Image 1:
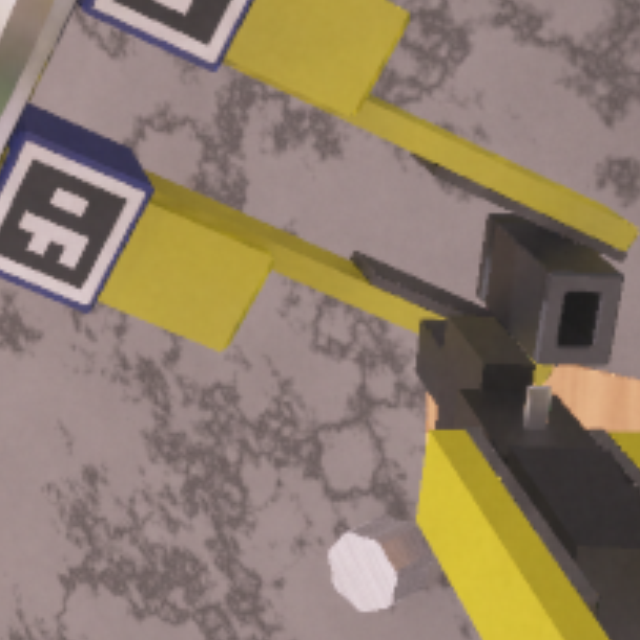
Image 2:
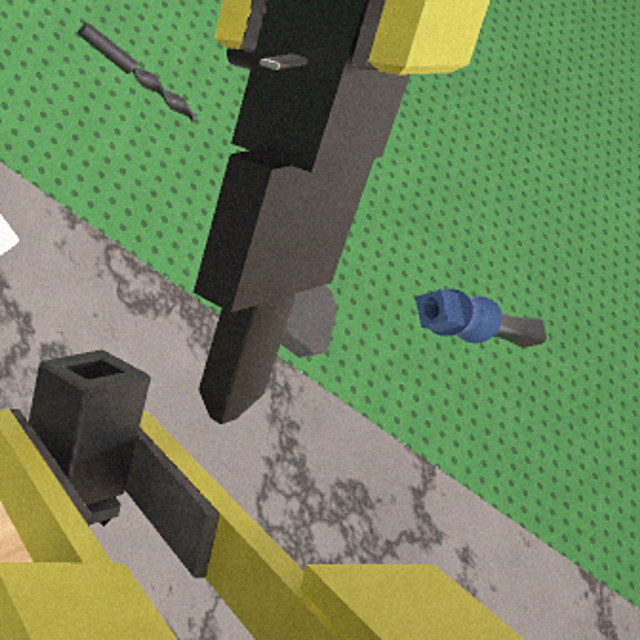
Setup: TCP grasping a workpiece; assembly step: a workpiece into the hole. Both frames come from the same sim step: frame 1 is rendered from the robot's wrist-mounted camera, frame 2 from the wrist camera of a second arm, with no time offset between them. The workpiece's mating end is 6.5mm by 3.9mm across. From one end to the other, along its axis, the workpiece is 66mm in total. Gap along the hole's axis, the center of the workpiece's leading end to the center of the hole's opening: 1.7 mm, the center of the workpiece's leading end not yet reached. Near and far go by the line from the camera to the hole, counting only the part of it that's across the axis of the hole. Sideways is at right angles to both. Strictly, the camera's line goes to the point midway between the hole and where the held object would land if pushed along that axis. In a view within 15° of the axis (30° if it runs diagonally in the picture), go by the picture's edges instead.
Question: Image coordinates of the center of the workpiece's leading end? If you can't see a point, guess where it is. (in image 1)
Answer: (428,336)
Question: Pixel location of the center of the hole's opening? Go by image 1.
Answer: (579,320)
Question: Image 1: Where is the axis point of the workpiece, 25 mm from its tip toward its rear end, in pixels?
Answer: (480,411)
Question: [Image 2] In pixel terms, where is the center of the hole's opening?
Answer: (95,367)
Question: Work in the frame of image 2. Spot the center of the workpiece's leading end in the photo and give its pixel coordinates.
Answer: (223,418)
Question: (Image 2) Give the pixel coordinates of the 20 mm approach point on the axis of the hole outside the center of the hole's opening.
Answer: (125,225)
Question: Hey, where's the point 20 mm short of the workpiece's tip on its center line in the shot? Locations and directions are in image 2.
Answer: (269,266)
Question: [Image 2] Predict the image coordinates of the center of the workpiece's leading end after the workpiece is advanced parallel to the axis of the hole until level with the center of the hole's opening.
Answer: (219,430)
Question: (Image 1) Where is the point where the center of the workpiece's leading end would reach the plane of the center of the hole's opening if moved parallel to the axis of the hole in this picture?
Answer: (423,330)
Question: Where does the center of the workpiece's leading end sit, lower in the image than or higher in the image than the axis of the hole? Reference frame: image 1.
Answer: lower
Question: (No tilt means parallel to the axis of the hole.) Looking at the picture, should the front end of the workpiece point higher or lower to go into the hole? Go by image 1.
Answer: higher
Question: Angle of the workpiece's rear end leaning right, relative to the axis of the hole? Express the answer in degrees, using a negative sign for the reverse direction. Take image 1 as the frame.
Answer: -5
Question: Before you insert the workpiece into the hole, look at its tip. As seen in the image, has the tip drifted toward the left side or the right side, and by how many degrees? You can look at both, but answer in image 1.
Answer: The right side, 5 degrees
